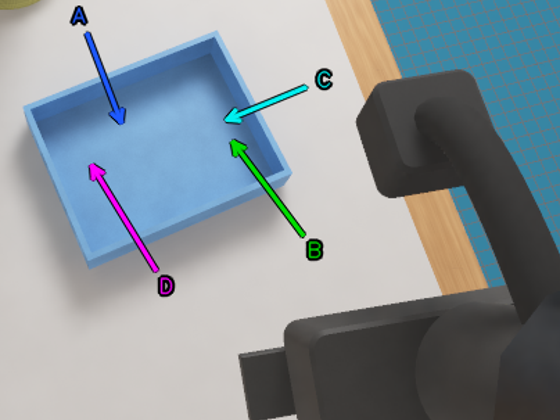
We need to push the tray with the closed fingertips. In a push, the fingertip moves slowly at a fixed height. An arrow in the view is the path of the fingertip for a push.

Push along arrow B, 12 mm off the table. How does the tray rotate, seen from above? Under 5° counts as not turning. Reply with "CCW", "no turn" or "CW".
CCW
